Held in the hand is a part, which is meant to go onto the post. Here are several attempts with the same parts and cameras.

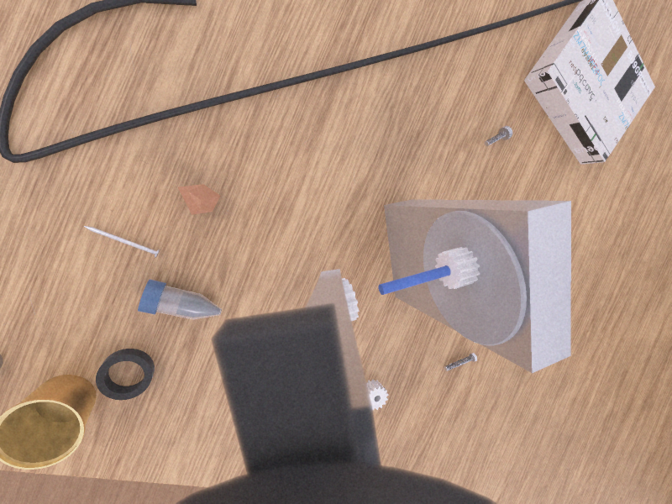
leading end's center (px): [349, 298]
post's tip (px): [381, 289]

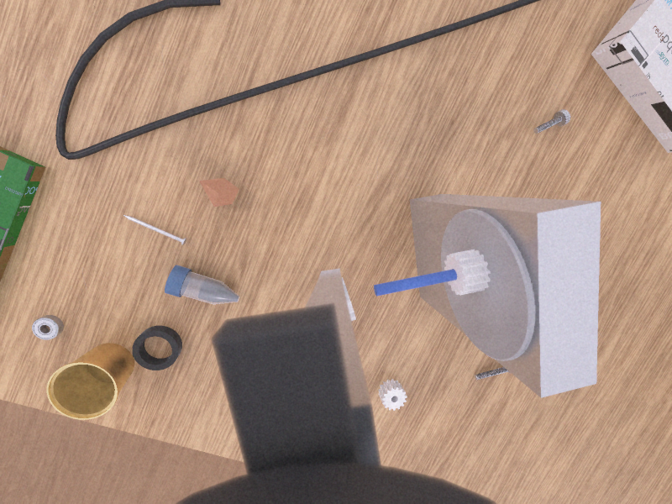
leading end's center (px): [349, 298]
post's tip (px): [375, 290]

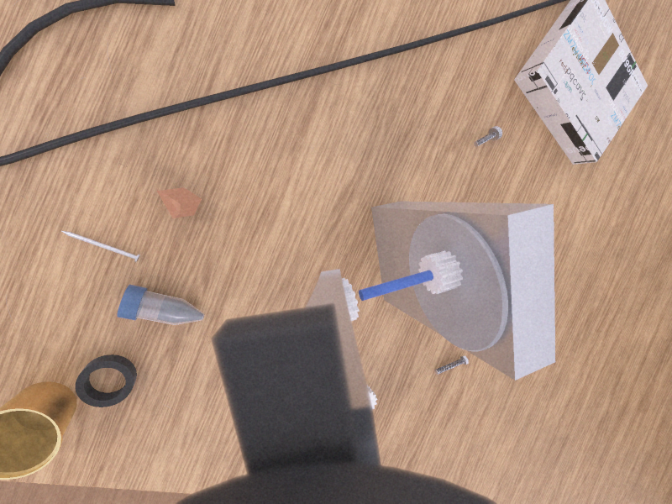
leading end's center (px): [349, 298]
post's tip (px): [361, 295]

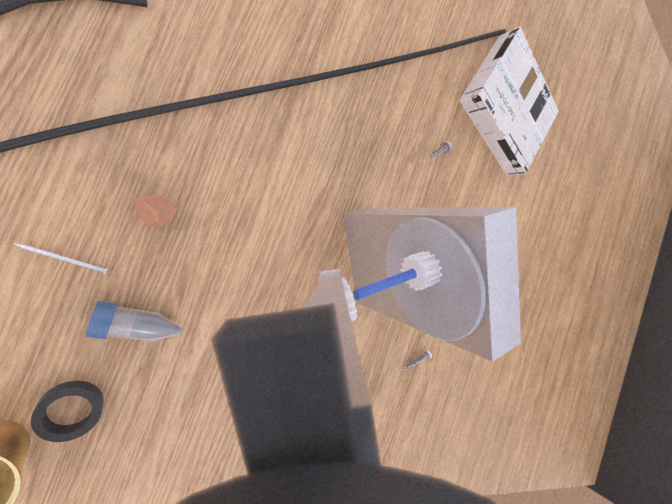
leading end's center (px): [349, 298]
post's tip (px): [355, 295]

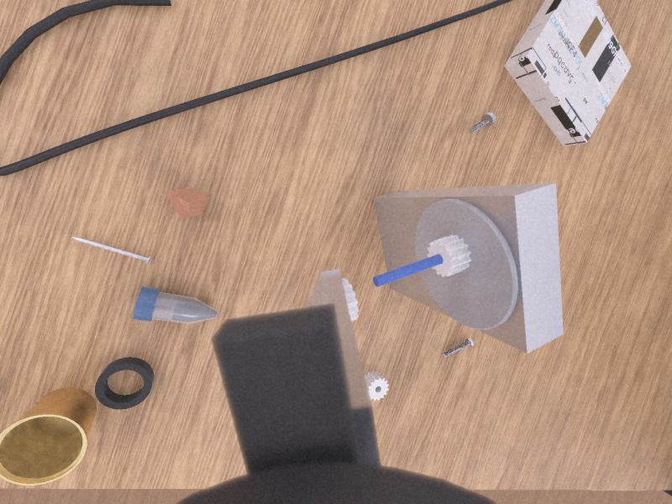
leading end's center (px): [349, 298]
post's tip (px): [375, 281]

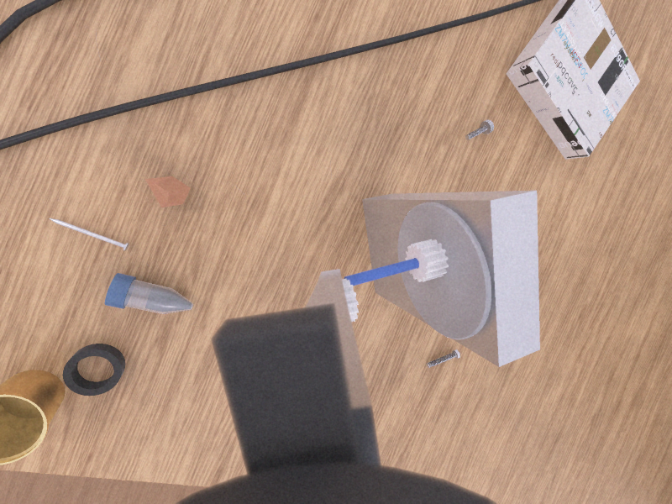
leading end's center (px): [349, 299]
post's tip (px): [346, 282]

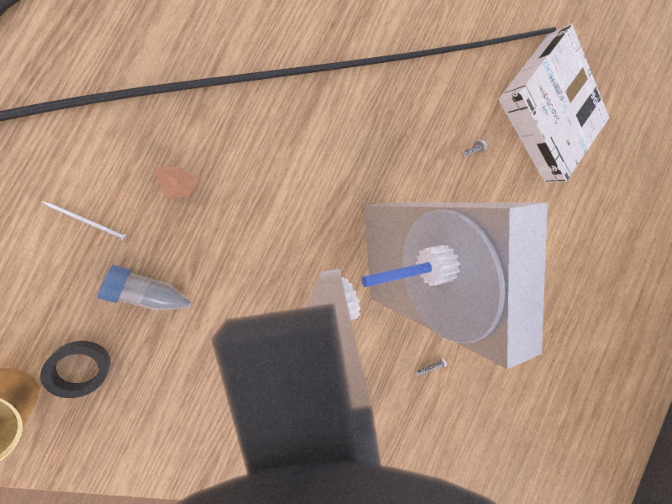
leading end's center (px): [349, 297]
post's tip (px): [364, 281]

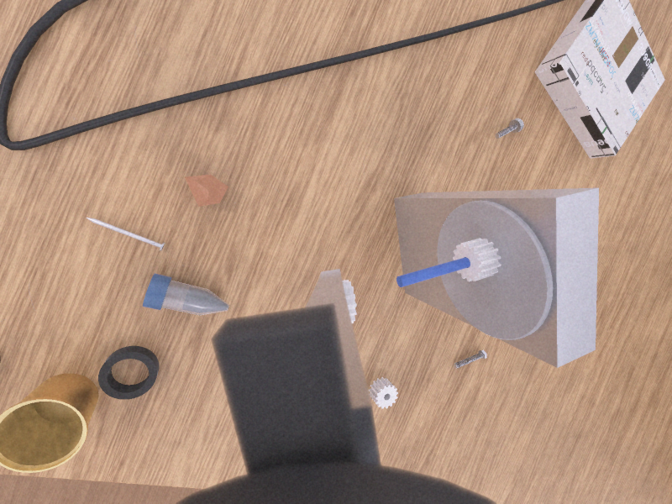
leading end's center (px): [350, 301]
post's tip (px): [399, 281]
